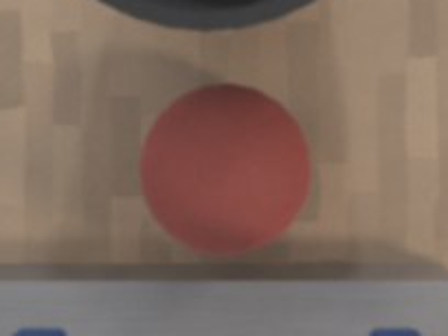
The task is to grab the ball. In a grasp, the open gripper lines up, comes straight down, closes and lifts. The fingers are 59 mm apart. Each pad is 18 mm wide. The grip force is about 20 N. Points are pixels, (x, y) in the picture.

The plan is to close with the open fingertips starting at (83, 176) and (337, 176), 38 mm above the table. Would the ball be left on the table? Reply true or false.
true
